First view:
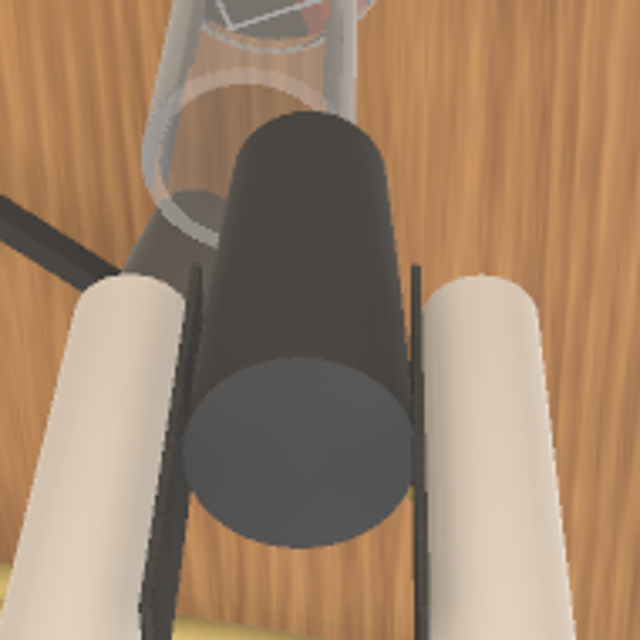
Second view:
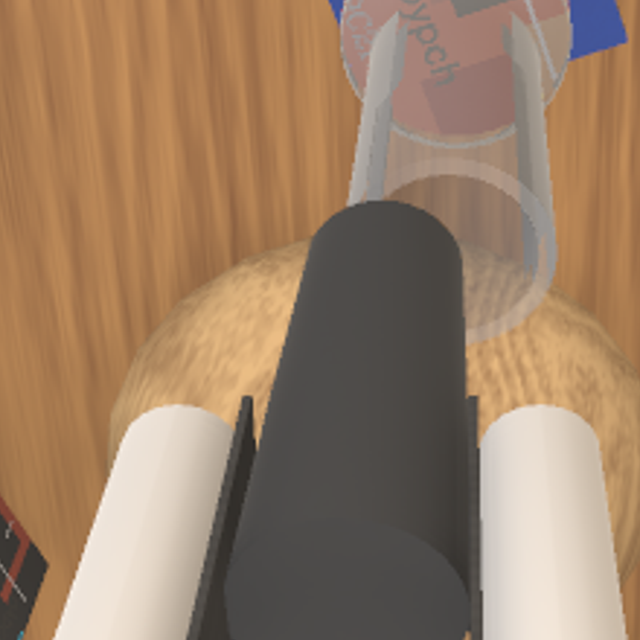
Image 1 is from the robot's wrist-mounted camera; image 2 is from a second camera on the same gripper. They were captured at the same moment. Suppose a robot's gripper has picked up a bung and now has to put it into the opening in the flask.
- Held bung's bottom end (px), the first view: x=309, y=180
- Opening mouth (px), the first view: x=248, y=163
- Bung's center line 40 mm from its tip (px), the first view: x=301, y=418
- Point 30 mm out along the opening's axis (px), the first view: x=228, y=340
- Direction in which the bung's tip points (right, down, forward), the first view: [-0.03, -0.48, 0.88]
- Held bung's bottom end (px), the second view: x=384, y=267
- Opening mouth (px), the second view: x=449, y=254
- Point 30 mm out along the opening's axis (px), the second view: x=443, y=440
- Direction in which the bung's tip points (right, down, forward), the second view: [0.02, -0.52, 0.85]
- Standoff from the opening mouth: 3 mm
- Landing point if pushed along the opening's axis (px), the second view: x=386, y=252
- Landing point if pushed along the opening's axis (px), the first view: x=310, y=165

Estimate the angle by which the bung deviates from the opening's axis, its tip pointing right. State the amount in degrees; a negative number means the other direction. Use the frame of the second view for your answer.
0

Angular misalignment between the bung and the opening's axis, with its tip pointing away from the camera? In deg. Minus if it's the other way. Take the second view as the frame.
-3

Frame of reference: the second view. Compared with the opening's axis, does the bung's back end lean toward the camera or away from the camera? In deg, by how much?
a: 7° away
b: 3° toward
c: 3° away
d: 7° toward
c

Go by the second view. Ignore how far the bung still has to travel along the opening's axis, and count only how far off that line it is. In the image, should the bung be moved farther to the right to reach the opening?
Yes

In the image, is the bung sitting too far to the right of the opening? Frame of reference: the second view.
No
